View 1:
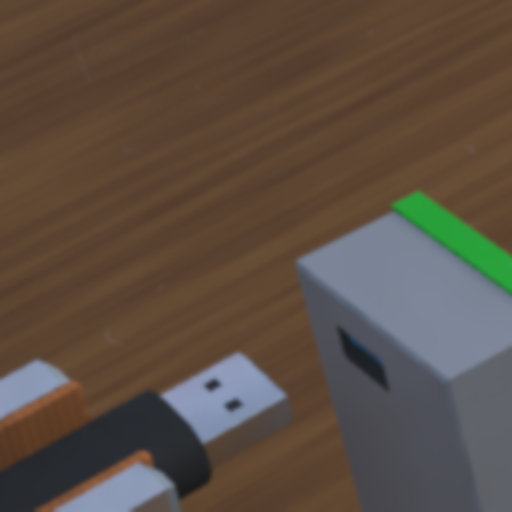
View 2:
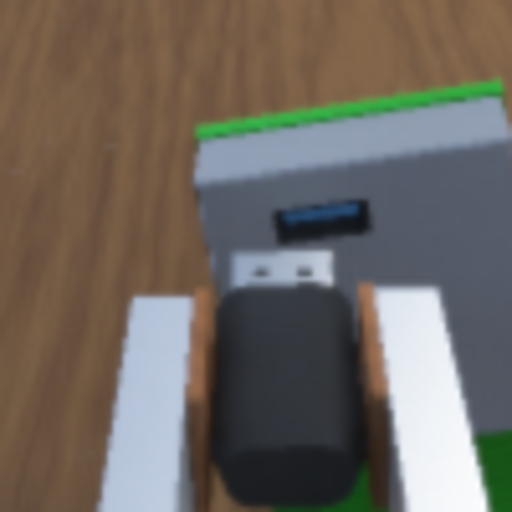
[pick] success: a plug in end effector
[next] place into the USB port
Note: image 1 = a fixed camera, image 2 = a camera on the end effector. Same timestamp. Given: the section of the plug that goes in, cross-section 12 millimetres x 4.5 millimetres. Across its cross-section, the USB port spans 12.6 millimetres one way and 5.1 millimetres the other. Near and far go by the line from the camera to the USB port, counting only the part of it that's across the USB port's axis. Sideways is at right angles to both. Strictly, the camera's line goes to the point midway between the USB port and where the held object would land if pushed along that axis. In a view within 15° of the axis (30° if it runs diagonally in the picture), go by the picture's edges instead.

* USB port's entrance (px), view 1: [363, 358]
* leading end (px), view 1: [266, 385]
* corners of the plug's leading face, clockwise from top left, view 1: [239, 350], [287, 394], [294, 422], [246, 377]
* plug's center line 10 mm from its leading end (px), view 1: [195, 426]
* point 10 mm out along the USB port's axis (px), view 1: [291, 396]
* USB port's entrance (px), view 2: [322, 222]
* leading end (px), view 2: [282, 267]
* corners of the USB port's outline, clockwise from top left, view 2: [271, 211], [367, 197], [373, 232], [278, 245]
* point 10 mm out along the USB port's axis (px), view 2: [322, 256]
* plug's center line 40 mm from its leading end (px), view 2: [288, 454]
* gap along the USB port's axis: 11.0 mm
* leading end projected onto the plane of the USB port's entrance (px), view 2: [284, 228]
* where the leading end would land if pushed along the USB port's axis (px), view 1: [345, 345]
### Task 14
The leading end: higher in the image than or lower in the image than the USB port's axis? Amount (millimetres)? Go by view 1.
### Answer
higher, 2.6 mm
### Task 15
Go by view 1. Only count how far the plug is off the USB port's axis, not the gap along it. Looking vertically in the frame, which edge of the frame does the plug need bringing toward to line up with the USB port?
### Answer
The bottom edge
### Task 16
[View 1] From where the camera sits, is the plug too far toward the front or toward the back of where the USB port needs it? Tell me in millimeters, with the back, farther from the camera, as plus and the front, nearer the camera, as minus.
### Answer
+4.4 mm
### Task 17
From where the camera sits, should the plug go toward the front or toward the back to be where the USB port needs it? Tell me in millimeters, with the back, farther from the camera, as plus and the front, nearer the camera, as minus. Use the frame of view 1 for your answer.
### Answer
-4.4 mm
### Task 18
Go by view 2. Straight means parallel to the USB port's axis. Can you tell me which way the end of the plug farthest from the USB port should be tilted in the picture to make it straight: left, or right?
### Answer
Left
